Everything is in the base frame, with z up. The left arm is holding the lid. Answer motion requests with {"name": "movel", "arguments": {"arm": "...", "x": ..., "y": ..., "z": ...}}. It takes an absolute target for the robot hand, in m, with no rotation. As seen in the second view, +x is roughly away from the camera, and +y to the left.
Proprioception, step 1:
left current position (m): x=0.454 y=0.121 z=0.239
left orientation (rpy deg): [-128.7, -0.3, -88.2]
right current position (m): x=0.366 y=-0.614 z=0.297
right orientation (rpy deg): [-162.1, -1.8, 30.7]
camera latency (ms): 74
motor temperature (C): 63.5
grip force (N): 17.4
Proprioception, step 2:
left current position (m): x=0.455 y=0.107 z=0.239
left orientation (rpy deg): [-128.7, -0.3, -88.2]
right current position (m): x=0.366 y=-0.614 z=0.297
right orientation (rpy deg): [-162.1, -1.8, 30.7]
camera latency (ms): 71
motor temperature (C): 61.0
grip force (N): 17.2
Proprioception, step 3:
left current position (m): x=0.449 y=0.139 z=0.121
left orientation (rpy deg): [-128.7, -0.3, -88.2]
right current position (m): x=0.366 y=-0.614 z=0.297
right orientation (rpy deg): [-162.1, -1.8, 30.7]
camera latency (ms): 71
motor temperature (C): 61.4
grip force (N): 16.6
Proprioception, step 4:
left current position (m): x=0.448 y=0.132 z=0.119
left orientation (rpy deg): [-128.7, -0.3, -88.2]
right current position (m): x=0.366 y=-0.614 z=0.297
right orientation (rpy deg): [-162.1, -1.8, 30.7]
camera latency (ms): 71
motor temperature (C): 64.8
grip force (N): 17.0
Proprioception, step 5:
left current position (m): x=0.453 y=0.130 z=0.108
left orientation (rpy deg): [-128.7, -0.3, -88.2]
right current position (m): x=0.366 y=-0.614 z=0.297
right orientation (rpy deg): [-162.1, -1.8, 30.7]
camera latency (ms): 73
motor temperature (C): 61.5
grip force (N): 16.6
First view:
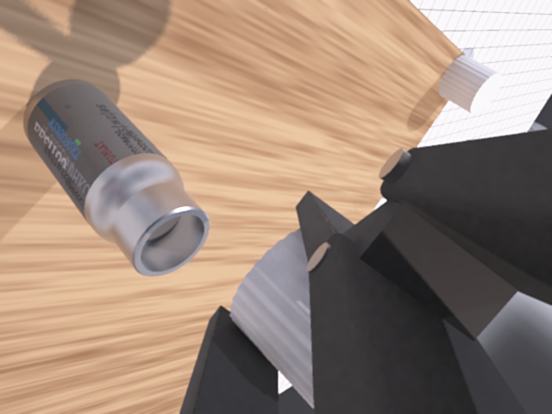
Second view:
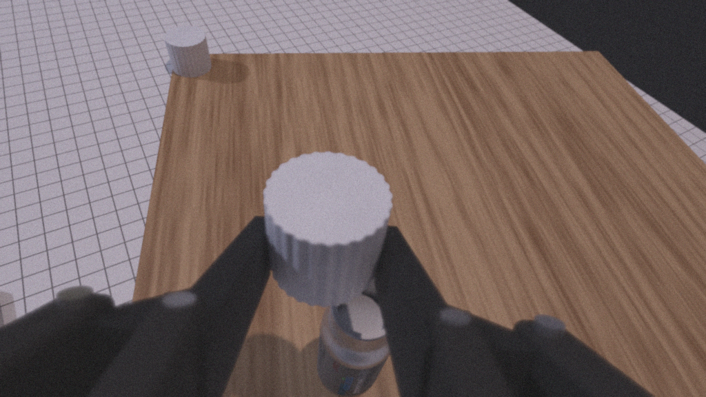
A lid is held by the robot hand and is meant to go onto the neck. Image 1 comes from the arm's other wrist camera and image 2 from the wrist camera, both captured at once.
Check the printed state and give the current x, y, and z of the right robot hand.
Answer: x=0.366 y=-0.614 z=0.297

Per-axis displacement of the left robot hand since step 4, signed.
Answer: x=0.005 y=-0.002 z=-0.011

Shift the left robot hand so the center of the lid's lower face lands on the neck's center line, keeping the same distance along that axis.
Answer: {"name": "movel", "arguments": {"arm": "left", "x": 0.454, "y": 0.113, "z": 0.108}}
